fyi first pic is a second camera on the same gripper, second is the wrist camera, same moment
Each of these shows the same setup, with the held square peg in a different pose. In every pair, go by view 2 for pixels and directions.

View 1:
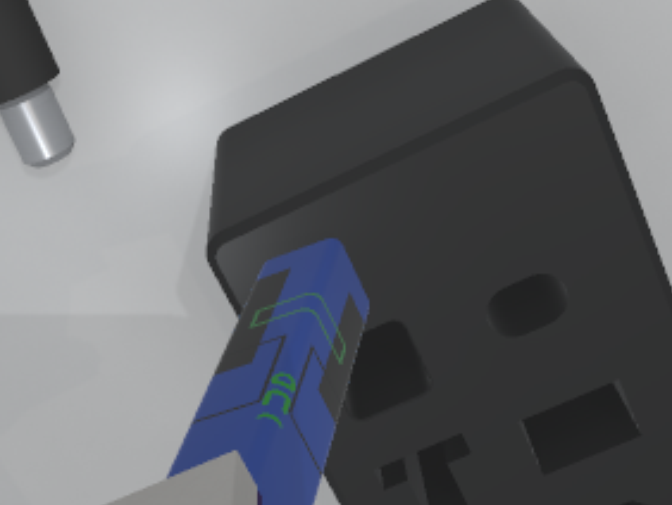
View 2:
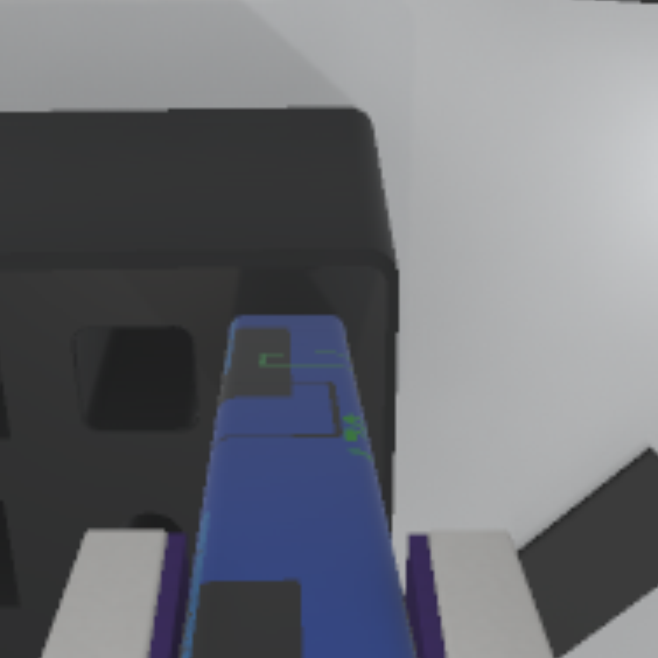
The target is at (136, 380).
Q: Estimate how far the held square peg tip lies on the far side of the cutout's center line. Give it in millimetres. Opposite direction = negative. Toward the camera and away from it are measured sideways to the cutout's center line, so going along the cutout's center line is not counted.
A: -5.0

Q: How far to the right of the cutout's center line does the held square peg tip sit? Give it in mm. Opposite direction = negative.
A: 17.6

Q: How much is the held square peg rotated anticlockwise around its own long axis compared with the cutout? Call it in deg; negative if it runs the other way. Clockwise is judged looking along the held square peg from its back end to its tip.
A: -1
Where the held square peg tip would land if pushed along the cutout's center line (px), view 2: (287, 363)
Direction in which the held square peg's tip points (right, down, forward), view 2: [-0.02, -0.33, 0.94]

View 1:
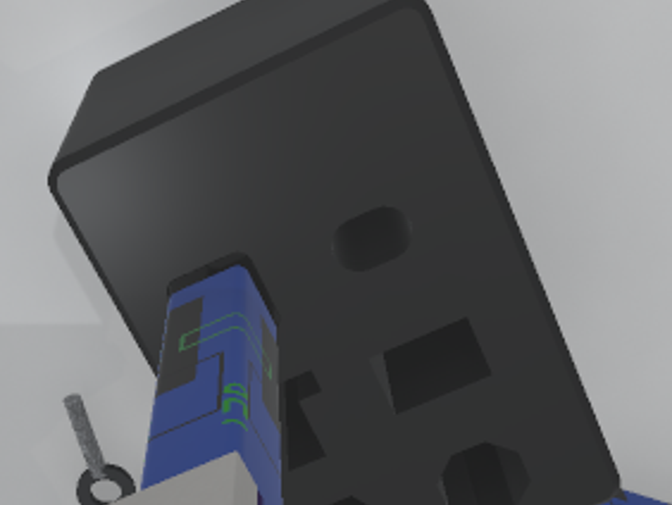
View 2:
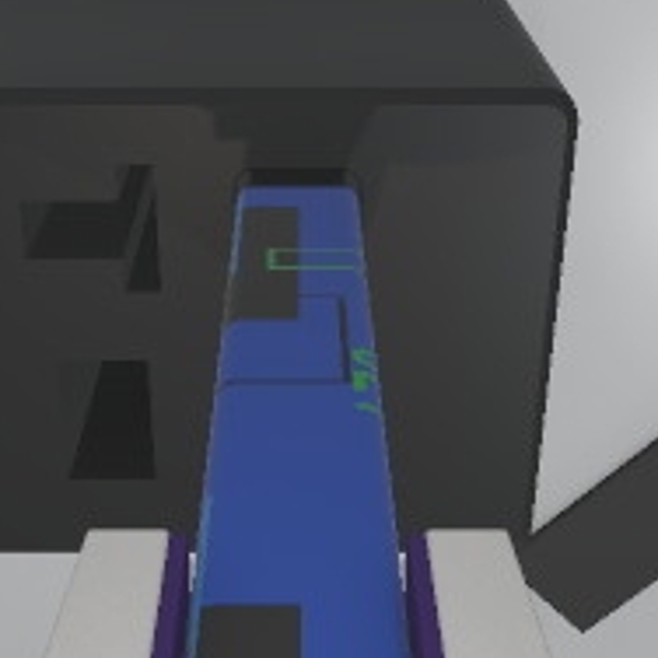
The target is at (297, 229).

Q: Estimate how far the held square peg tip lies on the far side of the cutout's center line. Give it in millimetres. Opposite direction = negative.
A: 0.0

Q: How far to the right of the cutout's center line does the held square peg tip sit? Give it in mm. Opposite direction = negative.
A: 0.0

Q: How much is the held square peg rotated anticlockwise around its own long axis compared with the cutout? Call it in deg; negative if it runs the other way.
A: 0
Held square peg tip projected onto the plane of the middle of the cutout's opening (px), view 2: (297, 229)
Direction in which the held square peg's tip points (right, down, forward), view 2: [0.00, -0.53, 0.85]

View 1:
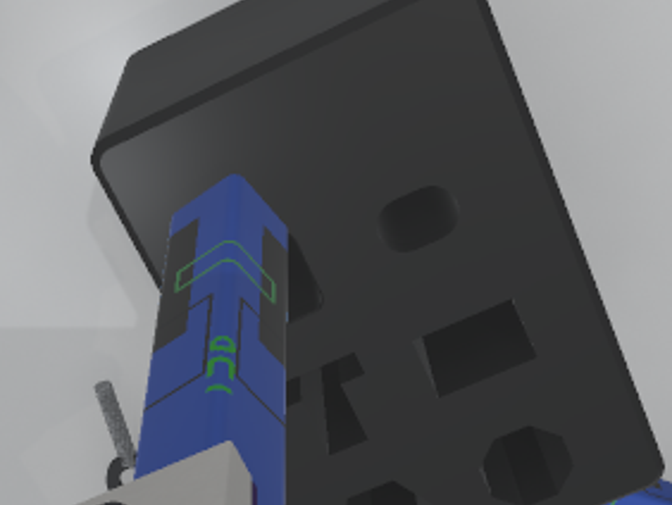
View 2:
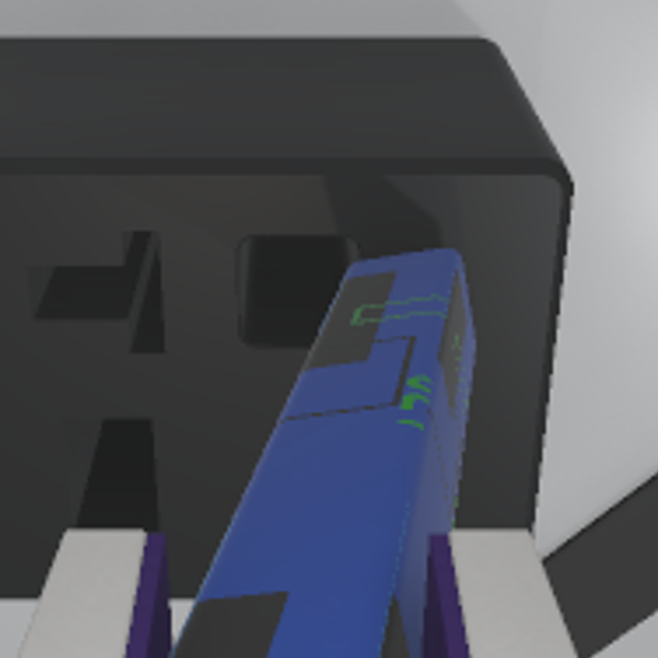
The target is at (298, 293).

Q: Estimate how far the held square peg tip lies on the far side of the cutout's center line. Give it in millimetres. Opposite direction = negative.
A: 1.4

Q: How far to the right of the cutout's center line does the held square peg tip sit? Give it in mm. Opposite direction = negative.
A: 13.0

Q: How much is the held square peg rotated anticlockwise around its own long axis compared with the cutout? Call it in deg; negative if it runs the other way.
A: 12
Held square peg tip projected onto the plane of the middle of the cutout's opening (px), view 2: (409, 293)
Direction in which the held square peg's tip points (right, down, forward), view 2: [0.16, -0.43, 0.89]

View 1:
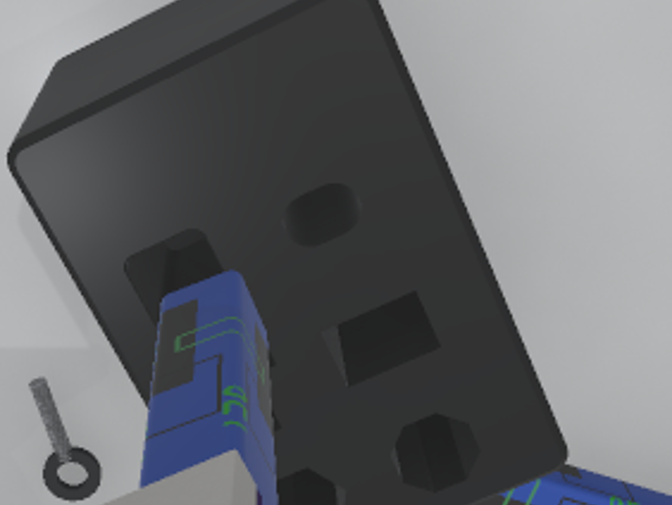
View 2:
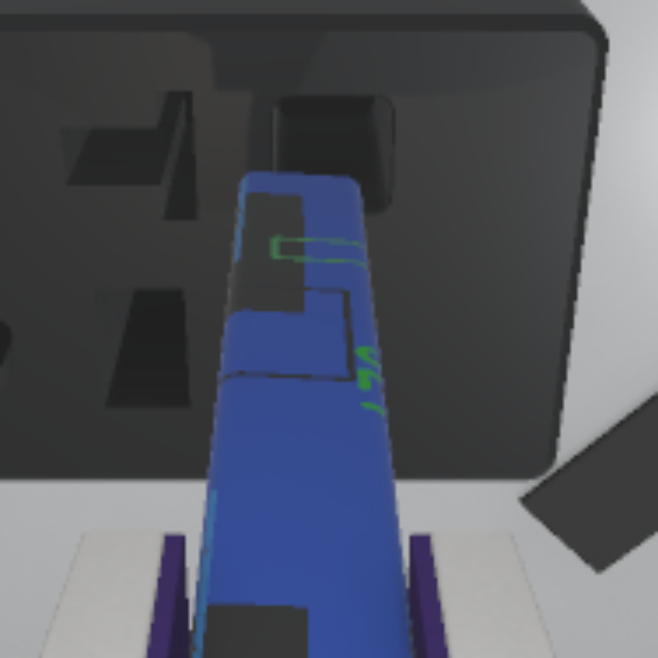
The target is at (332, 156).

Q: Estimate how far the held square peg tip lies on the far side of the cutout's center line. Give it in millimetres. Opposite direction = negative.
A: 4.3

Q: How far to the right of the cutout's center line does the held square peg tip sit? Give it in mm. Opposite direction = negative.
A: -4.3

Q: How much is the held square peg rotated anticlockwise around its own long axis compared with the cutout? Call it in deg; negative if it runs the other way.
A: -3
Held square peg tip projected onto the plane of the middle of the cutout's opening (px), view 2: (297, 193)
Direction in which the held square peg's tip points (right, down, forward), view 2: [0.00, -0.54, 0.84]

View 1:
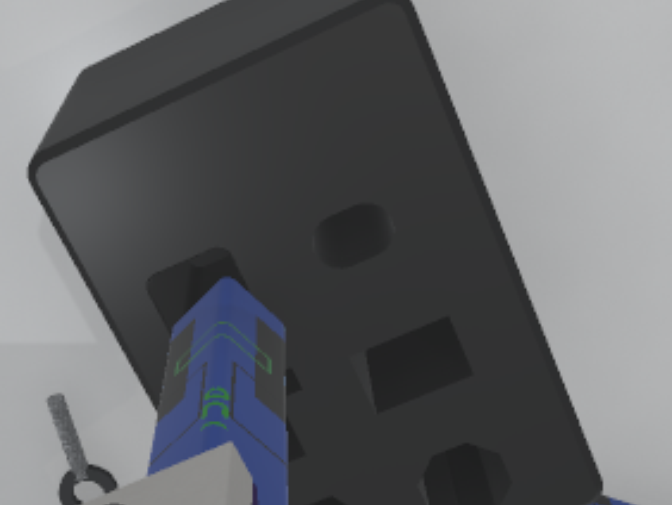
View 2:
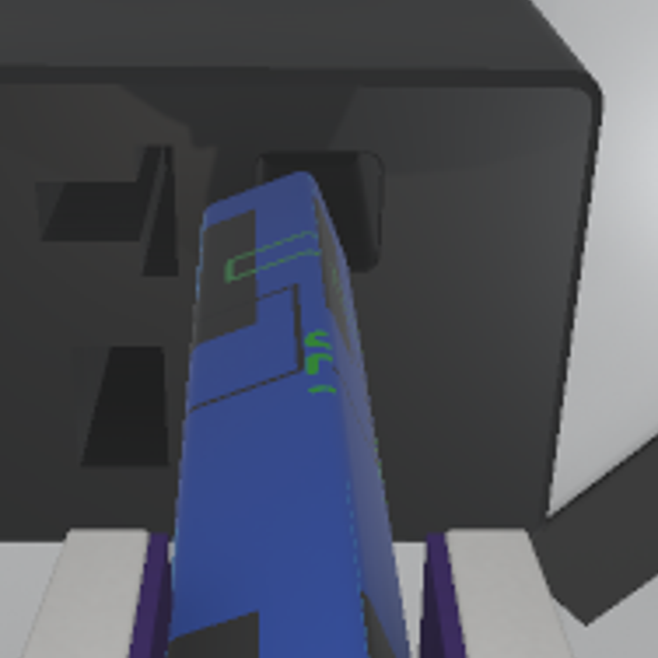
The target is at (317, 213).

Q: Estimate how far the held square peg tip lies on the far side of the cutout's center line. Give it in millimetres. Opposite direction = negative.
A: 1.9

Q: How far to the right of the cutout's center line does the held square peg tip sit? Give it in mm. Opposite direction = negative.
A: -4.9

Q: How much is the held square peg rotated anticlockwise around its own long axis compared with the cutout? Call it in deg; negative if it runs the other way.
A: 21
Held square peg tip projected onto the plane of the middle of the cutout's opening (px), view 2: (275, 231)
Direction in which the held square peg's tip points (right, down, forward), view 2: [-0.03, -0.53, 0.85]
